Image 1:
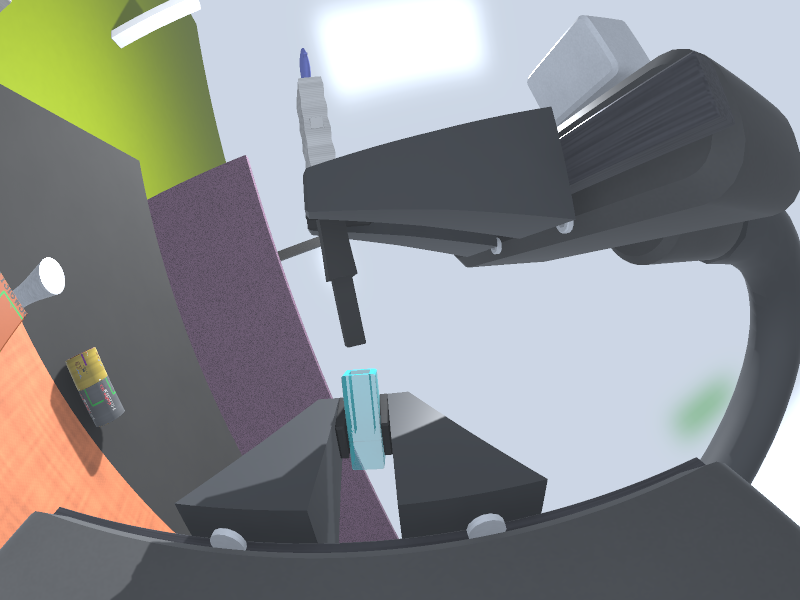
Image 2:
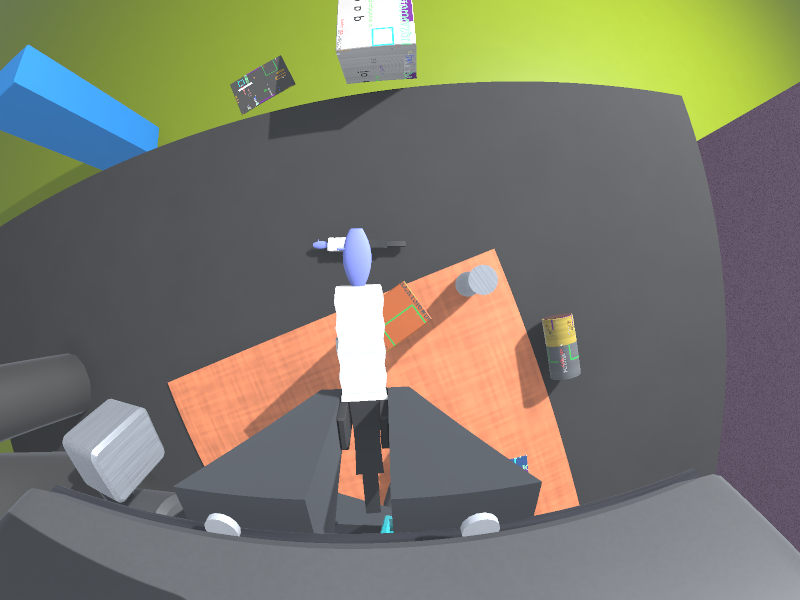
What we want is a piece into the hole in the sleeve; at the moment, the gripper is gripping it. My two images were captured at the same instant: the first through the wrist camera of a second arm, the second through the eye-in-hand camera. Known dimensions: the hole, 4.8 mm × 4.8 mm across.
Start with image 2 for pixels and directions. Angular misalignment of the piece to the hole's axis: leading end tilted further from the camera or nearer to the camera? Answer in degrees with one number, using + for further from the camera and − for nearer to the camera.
-7

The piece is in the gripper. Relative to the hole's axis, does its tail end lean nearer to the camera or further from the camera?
Further

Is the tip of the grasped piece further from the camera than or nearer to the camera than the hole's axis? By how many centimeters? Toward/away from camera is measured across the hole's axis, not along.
0.11 cm further

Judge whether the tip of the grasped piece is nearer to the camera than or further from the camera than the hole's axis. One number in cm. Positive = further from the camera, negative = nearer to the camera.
0.11

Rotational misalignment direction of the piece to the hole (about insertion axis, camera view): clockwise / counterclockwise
counterclockwise

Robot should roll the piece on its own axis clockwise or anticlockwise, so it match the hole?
clockwise

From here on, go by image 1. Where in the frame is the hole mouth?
[359, 371]

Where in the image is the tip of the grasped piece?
[355, 344]

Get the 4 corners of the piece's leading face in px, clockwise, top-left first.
[345, 346], [362, 342], [366, 343], [347, 347]

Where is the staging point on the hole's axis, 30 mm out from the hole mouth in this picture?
[348, 246]

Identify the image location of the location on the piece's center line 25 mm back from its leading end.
[332, 234]

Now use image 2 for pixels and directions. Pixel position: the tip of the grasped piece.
[373, 508]

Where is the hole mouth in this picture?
[395, 525]

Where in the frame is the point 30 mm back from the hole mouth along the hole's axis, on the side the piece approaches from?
[390, 450]

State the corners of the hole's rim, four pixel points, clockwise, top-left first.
[388, 518], [404, 520], [402, 531], [386, 530]

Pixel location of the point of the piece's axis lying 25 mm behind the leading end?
[367, 436]

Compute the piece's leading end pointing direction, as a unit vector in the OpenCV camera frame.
[0.03, 0.99, 0.14]

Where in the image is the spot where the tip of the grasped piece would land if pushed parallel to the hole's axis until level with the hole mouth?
[375, 524]

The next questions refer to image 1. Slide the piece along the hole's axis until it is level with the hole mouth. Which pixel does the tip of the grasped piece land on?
[358, 377]

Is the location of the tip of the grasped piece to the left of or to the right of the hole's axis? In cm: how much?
0.03 cm left

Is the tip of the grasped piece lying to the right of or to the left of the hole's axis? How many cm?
0.03 cm left

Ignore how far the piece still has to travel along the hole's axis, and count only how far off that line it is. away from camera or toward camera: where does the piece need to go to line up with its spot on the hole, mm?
away from camera, 6.1 mm

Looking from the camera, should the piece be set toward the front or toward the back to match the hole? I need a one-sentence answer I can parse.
It should be set toward the back.
